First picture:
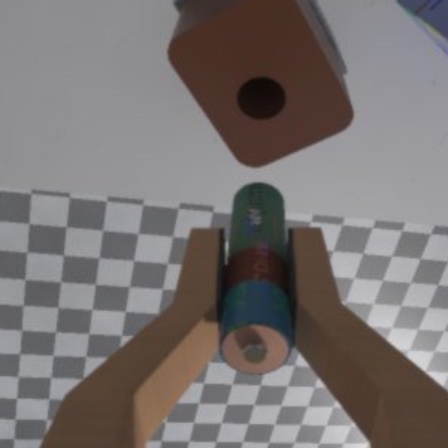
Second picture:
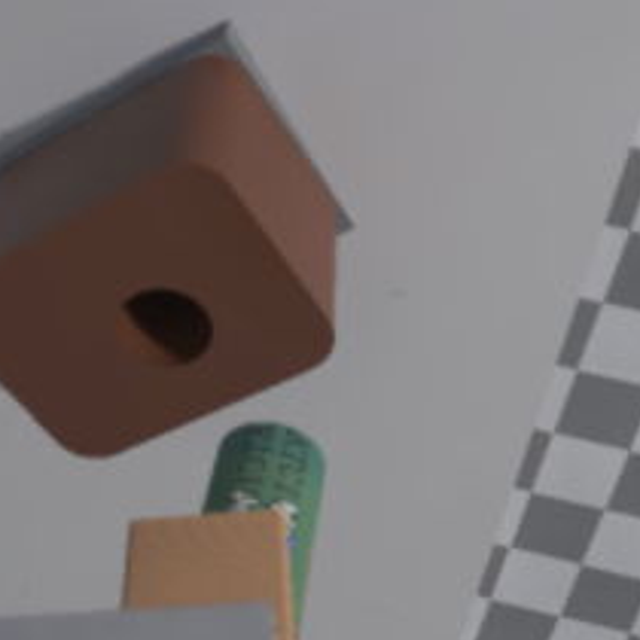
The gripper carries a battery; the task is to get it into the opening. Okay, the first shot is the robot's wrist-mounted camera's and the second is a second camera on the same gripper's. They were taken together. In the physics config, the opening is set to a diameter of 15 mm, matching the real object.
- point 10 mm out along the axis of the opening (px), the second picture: (155, 370)
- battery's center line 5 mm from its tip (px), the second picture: (265, 487)
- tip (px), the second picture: (271, 459)
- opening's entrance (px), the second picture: (164, 328)
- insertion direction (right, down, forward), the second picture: [0.09, -0.59, 0.80]
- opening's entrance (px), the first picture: (261, 98)
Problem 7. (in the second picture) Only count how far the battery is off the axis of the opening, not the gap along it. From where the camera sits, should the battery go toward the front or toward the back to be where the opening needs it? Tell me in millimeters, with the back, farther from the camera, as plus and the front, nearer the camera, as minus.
+2.7 mm
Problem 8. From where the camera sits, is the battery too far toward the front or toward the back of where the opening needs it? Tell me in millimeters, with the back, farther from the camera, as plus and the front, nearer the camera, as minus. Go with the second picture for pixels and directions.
-2.7 mm
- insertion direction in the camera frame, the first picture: [0.01, -0.50, 0.87]
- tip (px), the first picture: (258, 203)
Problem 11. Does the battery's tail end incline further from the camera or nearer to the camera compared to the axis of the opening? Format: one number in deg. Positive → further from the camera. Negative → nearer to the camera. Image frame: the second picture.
+2
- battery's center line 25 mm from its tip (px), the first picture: (257, 264)
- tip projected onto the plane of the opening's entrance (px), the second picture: (281, 331)
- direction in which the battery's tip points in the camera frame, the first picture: [0.02, -0.41, 0.91]
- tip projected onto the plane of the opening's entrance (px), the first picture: (258, 147)
